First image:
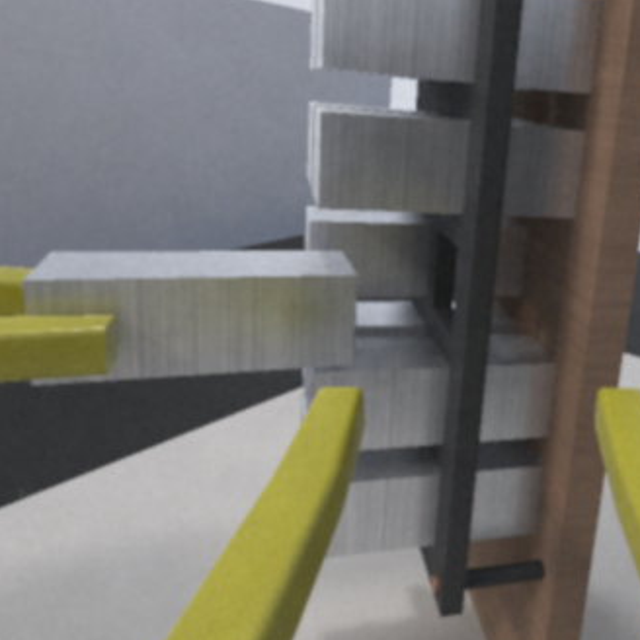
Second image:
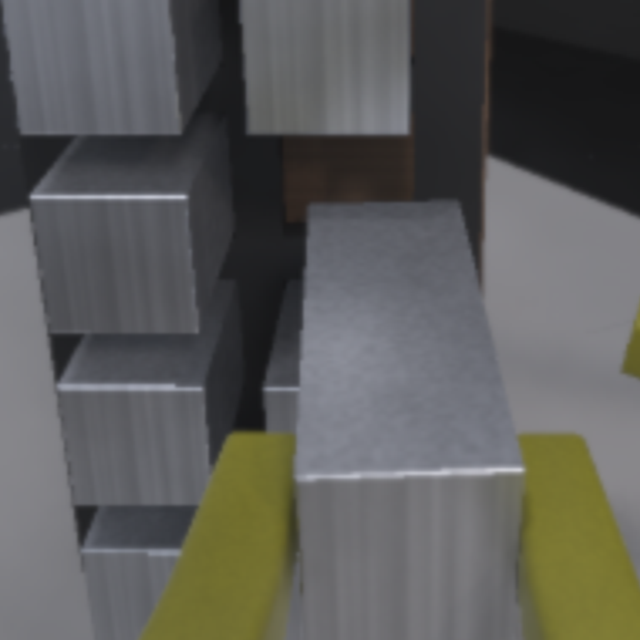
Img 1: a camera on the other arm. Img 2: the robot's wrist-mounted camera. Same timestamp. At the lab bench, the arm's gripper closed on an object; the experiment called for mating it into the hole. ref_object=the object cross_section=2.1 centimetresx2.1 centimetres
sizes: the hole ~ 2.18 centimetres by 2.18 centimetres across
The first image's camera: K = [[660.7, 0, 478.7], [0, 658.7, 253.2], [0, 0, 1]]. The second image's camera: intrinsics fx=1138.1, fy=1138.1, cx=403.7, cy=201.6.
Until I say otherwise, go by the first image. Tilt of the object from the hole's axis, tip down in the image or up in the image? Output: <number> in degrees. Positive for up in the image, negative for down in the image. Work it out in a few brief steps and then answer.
Tip at [348, 305]
50 mm back along its center line: [106, 312]
If it were straight, that would be at [109, 307]
The difference has a component of 5.6 px down in the image
At about 4.76 px/mm, that's 5.6 / 4.76 = 1.2 mm
Its tail end leans asin(1.2 / 50) = 1° that way, so its tip points up in the image
Final answer: 1
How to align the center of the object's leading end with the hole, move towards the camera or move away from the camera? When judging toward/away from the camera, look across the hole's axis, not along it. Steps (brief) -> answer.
The first image: tip at [348, 305], hole at [444, 280]
The second image: tip at [384, 268], hole at [346, 177]
Let g be the gap along the axis, d the offset away from the first image's camera, and s the offset downward in the first image
s ≈ 6.0 mm
In the first image it looks 22.7 mm out along the axis: 0.97 g + 0.25 d = 22.7
In the second image it looks 7.4 mm across the axis (right is positive): -0.89 d + 0.45 s = 7.4
Solving: g = 24.8 mm, d = -5.3 mm
Final answer: away
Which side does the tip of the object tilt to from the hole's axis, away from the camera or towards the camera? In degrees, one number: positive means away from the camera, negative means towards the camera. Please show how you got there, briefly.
Tip at [348, 305]
50 mm back along its center line: [106, 312]
If it were straight, that would be at [109, 307]
The difference has a component of 3.4 px towards the camera
At about 1.14 px/mm, that's 3.4 / 1.14 = 3.0 mm
Its tail end leans asin(3.0 / 50) = 3° that way, so its tip points away from the camera
Final answer: 3
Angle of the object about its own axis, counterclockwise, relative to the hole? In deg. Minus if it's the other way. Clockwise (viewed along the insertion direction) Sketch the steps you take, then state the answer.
Across its tip, its midline runs from [346, 347] to [349, 262]
Matched to the hole, that would run from [346, 346] to [349, 262]
So it's rolled about 0°
Final answer: 0
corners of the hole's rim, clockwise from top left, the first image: [438, 229], [459, 249], [452, 336], [432, 307]
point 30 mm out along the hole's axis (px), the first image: [324, 279]
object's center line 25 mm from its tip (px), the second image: [392, 359]
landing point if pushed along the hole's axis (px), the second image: [388, 200]
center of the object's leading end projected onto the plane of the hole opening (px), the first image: [450, 304]
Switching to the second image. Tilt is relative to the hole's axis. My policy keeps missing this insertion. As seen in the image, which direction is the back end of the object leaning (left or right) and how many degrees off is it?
Right, 4 degrees
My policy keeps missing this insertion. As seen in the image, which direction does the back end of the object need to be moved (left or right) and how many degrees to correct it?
Left, 4 degrees
